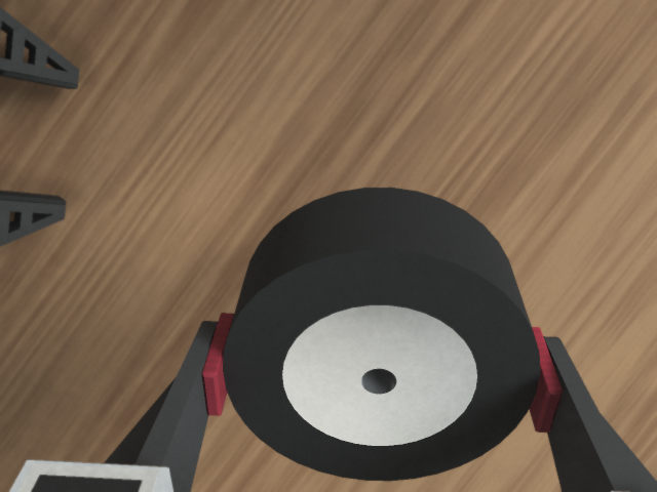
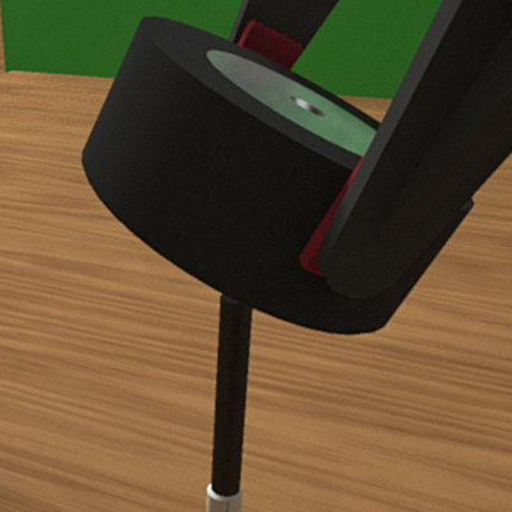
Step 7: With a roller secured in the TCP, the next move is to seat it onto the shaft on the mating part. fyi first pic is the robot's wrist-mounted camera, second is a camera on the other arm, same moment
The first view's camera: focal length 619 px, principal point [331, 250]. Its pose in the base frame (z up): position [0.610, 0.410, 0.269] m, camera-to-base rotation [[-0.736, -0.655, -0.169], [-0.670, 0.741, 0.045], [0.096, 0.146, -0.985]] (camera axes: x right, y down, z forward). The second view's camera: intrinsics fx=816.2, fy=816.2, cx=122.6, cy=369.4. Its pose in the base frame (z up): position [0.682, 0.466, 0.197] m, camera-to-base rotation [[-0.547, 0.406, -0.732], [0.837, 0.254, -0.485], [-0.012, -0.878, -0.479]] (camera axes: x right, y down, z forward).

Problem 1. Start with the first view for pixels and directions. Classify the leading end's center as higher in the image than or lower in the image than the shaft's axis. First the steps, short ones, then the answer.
Leading end at [377, 305], shaft at [386, 299]
Gap along the axis ≈ 12.5 mm
Pushed straight on, it lands at [367, 291]
Its miss has a component of 9.0 px up in the image
Scale that way ≈ 4.7 px/mm
Offset = 9.0 / 4.7 = 1.9 mm
Answer: Higher
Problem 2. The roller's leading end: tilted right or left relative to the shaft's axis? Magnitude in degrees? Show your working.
Leading end at [377, 305]
10 mm back along its center line: [378, 340]
If it were straight, that would be at [387, 318]
The difference has a component of 7.9 px left
At about 5.72 px/mm, that's 7.9 / 5.72 = 1.4 mm
Its tail end leans asin(1.4 / 10) = 8° that way, so its leading end points right
Answer: Right, 8 degrees
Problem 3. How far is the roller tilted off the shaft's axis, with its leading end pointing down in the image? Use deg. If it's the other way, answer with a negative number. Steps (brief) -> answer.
Leading end at [377, 305]
10 mm back along its center line: [378, 340]
If it were straight, that would be at [387, 318]
The difference has a component of 23.3 px down in the image
At about 5.61 px/mm, that's 23.3 / 5.61 = 4.2 mm
Its tail end leans asin(4.2 / 10) = 25° that way, so its leading end points up in the image
Answer: -25
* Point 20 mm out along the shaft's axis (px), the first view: [407, 325]
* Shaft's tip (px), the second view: [236, 297]
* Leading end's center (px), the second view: [236, 231]
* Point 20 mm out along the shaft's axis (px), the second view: [244, 172]
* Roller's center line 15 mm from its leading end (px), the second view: [290, 139]
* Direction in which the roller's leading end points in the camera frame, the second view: [-0.42, 0.76, 0.49]
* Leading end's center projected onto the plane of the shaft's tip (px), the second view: [232, 308]
